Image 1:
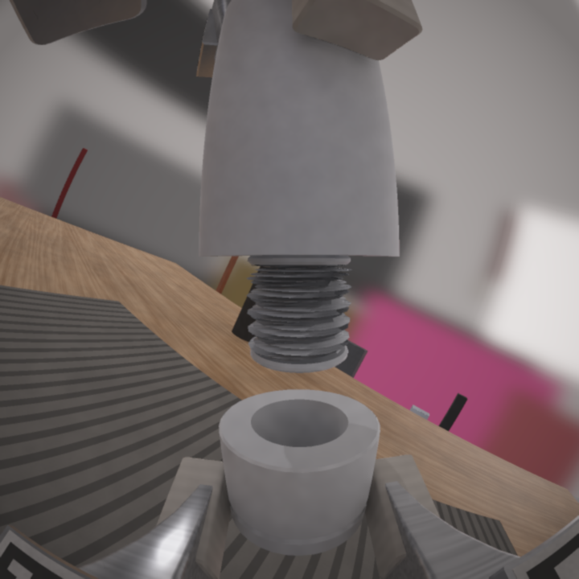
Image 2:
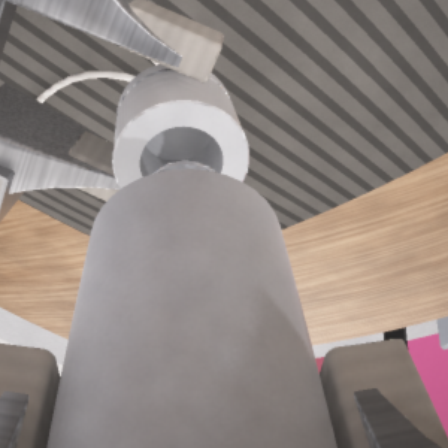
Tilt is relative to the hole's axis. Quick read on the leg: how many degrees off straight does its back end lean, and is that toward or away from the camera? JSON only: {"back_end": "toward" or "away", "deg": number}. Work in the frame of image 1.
{"back_end": "toward", "deg": 4}
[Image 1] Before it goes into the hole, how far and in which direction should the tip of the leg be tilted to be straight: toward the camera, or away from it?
4° toward the camera
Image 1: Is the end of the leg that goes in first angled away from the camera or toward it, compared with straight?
away
